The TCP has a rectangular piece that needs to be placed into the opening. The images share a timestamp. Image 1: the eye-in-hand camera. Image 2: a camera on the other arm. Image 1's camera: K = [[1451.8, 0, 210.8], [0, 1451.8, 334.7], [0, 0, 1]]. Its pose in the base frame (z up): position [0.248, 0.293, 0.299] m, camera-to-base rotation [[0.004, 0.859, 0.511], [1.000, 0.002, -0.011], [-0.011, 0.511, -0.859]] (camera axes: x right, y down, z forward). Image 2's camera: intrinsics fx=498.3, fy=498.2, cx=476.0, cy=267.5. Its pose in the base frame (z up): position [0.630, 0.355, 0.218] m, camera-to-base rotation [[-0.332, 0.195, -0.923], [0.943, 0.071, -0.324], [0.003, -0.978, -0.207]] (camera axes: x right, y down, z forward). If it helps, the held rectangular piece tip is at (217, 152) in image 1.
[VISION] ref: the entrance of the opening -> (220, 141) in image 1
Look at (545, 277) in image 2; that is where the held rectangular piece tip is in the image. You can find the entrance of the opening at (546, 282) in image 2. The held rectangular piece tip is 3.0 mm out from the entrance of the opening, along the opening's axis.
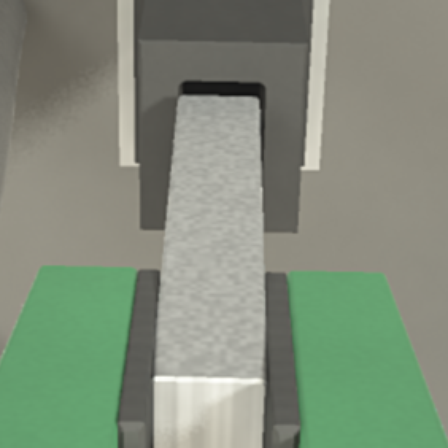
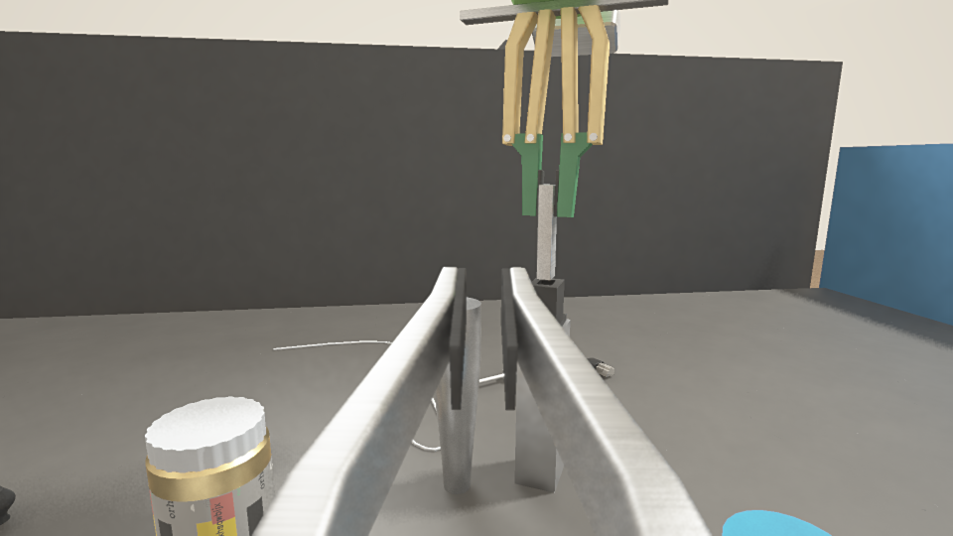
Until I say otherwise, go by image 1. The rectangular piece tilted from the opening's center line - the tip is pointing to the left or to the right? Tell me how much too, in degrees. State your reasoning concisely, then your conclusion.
Tip at (217, 152)
50 mm back along its center line: (209, 386)
If it were straight, that would be at (213, 386)
The difference has a component of 3.6 px to the left
At about 11.61 px/mm, that's 3.6 / 11.61 = 0.3 mm
Its back end leans asin(0.3 / 50) = 0° that way
Final answer: 0°
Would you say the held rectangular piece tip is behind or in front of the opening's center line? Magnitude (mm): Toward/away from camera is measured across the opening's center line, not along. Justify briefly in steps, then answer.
Image 1: tip at (217, 152), opening at (220, 141)
Image 2: tip at (545, 277), opening at (546, 282)
Let g be the gap along the axis, d the offset away from image 1's camera, and s the offset to the right in image 1
s ≈ -0.4 mm
In image 1 it looks 1.3 mm out along the axis: 0.39 g + 0.92 d = 1.3
In image 2 it looks 2.9 mm out along the axis: 0.97 g - 0.23 d - 0.05 s = 2.9
Solving: g = 3.0 mm, d = 0.1 mm
Final answer: behind, 0.1 mm
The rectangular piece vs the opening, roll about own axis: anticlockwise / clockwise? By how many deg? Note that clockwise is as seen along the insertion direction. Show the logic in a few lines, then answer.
Across its tip, its midline runs from (177, 151) to (257, 153)
Matched to the opening, that would run from (177, 151) to (257, 153)
So it's rolled about 0°
Final answer: 0°
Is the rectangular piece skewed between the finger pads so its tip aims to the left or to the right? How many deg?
0°
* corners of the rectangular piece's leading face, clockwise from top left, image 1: (178, 94), (259, 96), (255, 207), (177, 205)
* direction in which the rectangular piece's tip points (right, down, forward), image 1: [0.02, -0.51, 0.86]
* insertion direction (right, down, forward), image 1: [0.01, -0.51, 0.86]
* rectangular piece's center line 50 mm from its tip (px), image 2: (547, 200)
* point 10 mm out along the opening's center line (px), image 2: (546, 267)
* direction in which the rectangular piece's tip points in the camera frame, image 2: [0.00, 0.98, 0.21]
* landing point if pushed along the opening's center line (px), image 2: (545, 282)
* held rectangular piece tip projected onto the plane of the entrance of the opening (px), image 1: (217, 142)
